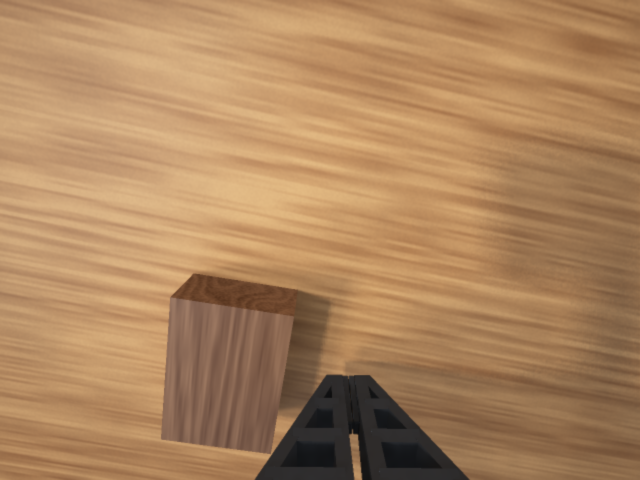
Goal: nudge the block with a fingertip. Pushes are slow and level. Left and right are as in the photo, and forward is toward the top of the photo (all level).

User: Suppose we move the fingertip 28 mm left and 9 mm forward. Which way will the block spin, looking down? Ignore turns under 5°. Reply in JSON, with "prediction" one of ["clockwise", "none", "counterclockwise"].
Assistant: {"prediction": "counterclockwise"}

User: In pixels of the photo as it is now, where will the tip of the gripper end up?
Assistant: [252, 355]

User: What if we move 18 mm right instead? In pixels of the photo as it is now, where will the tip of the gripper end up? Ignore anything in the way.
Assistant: [407, 380]

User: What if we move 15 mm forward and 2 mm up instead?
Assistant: [349, 339]
